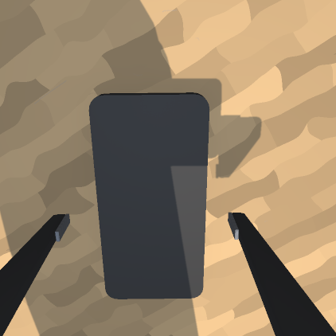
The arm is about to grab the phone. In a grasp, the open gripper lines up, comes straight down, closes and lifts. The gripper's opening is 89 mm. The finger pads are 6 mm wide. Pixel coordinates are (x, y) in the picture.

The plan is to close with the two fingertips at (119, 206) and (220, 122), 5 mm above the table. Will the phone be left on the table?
Yes
